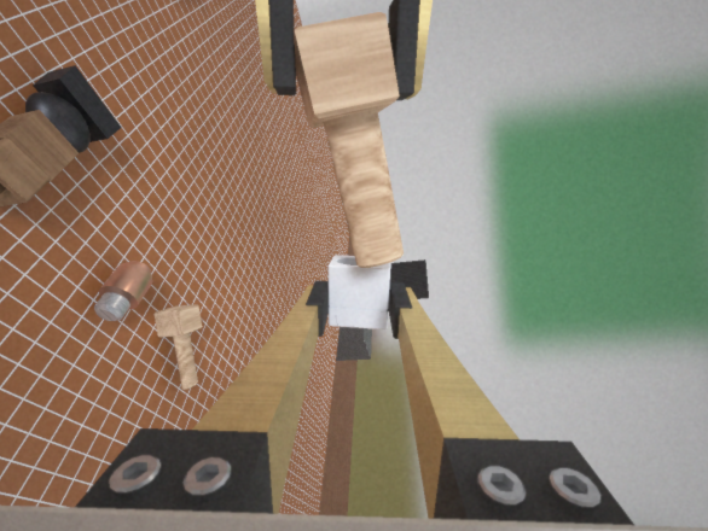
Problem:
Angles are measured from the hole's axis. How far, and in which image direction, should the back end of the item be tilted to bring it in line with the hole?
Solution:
14° to the right
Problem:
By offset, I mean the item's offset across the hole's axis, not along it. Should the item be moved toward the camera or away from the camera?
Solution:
away from the camera
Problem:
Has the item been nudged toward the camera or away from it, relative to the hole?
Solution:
Toward it
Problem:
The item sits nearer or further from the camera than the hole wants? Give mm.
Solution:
Nearer, 13.0 mm.
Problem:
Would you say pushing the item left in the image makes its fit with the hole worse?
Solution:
No
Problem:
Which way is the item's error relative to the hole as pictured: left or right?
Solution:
Right
